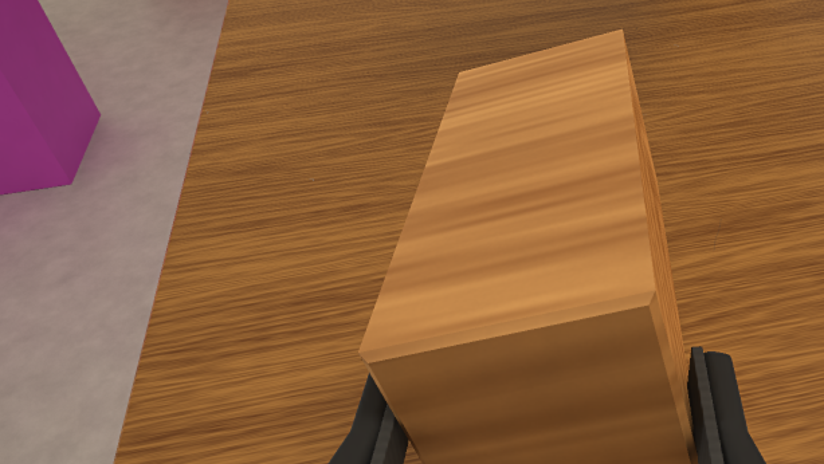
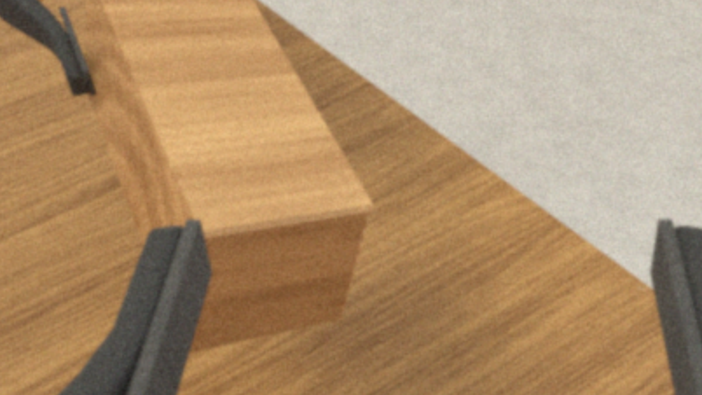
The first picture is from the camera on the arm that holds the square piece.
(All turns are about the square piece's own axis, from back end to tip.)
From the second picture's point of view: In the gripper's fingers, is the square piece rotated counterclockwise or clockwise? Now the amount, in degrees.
Clockwise, 15°
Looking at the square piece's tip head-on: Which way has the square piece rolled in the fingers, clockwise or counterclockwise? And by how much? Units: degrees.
Clockwise, 15°
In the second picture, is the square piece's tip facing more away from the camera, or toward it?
Toward
